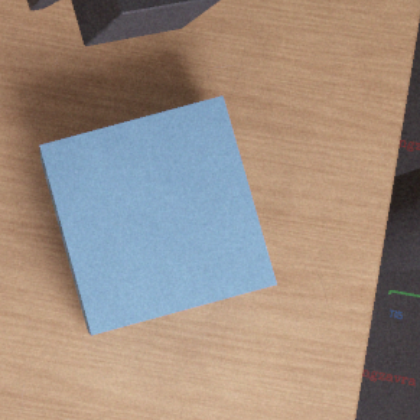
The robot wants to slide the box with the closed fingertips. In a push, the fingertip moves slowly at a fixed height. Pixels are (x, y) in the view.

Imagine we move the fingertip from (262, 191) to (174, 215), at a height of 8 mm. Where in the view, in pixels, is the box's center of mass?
(153, 218)

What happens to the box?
It slides along with almost no turn.
